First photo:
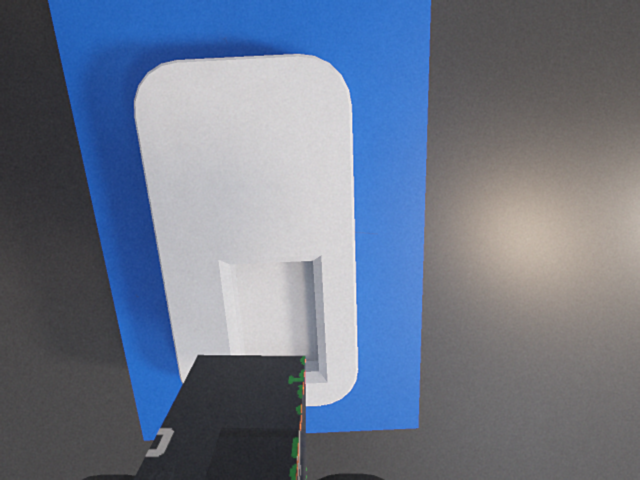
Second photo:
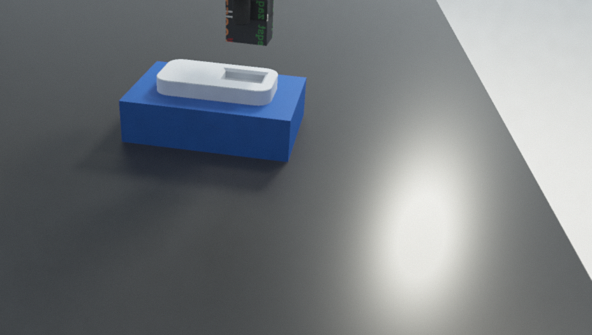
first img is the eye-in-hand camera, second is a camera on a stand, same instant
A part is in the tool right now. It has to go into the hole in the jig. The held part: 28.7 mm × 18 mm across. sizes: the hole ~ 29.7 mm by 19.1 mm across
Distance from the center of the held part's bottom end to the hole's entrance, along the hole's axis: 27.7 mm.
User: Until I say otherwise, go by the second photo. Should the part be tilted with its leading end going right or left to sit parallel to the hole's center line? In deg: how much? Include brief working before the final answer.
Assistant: Leading end at (249, 39)
10 mm back along its center line: (249, 25)
If it were straight, that would be at (249, 25)
The difference has a component of 0.2 px left
At about 1.46 px/mm, that's 0.2 / 1.46 = 0.1 mm
Its rear end leans asin(0.1 / 10) = 1° that way, so its leading end points right
Answer: Left, 1 deg
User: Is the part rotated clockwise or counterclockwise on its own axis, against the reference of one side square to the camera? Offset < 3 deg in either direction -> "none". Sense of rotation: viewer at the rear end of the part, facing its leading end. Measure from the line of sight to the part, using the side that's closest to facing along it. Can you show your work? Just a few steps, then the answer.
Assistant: Across its leading end, its midline runs from (229, 37) to (269, 41)
Square to the camera, that would run from (228, 39) to (270, 40)
So it's rolled about 15° clockwise
Answer: Clockwise
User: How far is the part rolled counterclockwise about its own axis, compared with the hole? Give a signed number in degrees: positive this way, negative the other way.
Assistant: -3
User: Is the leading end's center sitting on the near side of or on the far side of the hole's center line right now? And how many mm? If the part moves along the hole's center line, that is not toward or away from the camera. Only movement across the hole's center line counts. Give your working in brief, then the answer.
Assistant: The second photo: leading end at (249, 39), hole at (242, 75)
The first photo: leading end at (255, 425), hole at (275, 324)
Let g be the gap along the axis, d the offset away from the second photo's camera, and s the offset to the right in the second photo
s ≈ 4.2 mm
In the second photo it looks 24.9 mm out along the axis: 0.93 g + 0.37 d = 24.9
In the first photo it looks -0.4 mm across the axis (right is positive): 0.9 d + 0.43 s = -0.4
Solving: g = 27.7 mm, d = -2.5 mm
Answer: Near side, 2.5 mm
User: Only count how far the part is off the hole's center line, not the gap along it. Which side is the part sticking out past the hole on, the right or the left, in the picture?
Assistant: right
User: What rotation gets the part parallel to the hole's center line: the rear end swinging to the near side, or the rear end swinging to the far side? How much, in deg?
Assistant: Far side, 1 deg
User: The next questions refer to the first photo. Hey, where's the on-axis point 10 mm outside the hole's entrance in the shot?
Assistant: (271, 347)
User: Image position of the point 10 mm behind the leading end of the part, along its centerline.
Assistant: (245, 471)
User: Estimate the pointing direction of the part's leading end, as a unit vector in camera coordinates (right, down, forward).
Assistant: [0.01, -0.30, 0.95]
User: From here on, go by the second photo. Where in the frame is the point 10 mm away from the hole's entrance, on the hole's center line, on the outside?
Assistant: (243, 62)
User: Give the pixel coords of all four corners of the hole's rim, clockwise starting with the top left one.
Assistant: (225, 68), (265, 72), (260, 82), (219, 77)
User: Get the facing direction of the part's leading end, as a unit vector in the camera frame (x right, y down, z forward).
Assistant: [-0.04, 0.87, 0.50]
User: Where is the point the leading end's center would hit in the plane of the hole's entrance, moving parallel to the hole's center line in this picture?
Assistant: (248, 76)
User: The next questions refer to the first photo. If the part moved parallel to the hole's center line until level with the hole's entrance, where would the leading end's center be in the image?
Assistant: (271, 341)
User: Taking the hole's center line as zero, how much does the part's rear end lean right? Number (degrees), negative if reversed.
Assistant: -1
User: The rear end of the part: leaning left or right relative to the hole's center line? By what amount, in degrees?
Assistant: Left, 1 deg
